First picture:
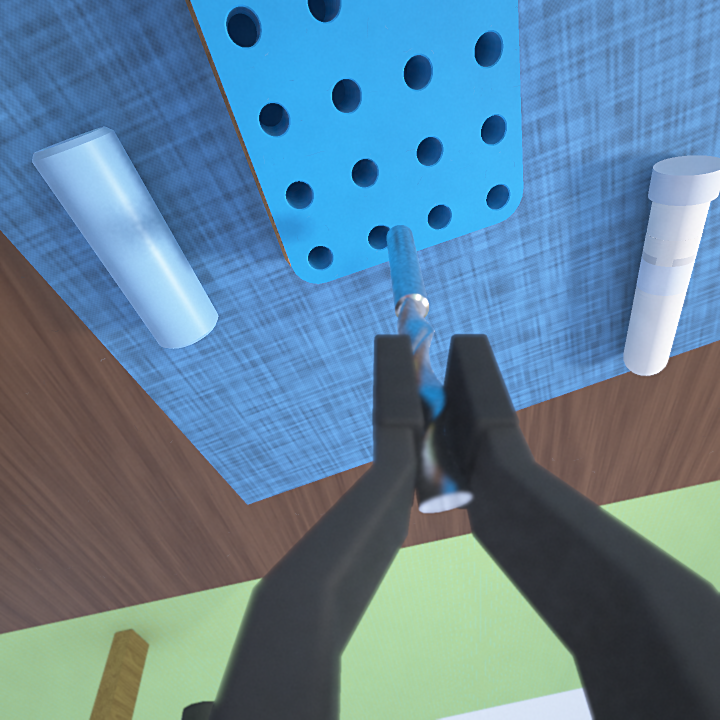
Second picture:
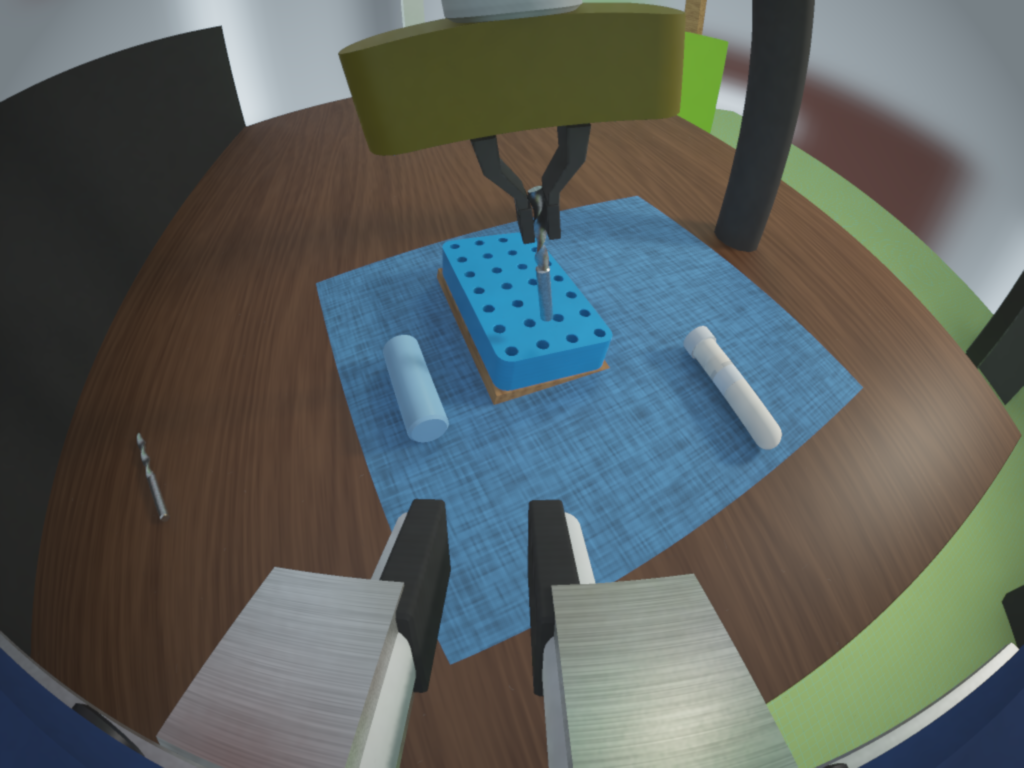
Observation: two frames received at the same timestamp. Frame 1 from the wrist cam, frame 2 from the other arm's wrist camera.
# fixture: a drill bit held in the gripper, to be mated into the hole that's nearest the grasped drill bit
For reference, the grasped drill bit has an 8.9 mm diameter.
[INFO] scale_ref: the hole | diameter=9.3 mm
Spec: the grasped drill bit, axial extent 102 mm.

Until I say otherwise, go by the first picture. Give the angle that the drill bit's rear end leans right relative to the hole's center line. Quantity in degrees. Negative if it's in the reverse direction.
-13
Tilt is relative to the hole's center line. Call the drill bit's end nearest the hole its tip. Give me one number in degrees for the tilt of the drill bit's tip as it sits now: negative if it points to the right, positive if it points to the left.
-13°
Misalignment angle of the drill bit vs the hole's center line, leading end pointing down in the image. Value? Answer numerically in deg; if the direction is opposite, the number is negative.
-5
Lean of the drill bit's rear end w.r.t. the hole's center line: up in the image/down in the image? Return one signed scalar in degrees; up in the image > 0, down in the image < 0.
-5
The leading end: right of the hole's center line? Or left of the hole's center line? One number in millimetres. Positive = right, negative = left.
+1.4
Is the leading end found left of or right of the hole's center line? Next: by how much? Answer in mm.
Right, 1.4 mm
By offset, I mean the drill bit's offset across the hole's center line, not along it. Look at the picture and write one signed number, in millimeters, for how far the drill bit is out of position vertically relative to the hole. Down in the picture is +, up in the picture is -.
-6.8 mm
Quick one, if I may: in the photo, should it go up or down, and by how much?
Down, 6.8 mm
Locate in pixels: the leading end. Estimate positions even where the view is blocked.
(399, 236)
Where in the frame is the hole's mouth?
(380, 237)
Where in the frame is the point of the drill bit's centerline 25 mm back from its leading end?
(405, 272)
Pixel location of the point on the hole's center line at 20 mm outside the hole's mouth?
(395, 257)
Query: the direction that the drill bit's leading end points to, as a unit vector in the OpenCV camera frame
[0.00, -0.63, 0.77]
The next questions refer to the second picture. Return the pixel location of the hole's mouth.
(542, 344)
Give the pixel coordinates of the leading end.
(546, 317)
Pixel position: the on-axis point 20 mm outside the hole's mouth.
(546, 323)
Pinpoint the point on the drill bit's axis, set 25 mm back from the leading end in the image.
(544, 291)
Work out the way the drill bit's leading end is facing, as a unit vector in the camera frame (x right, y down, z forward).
[0.12, 0.56, 0.82]
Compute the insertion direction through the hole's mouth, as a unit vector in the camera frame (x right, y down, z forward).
[-0.09, 0.65, 0.75]
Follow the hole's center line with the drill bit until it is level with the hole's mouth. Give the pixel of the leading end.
(542, 337)
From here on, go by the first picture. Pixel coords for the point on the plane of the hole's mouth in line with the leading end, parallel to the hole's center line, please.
(384, 219)
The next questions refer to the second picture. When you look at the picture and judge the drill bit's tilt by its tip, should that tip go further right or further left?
The tip should go further left.
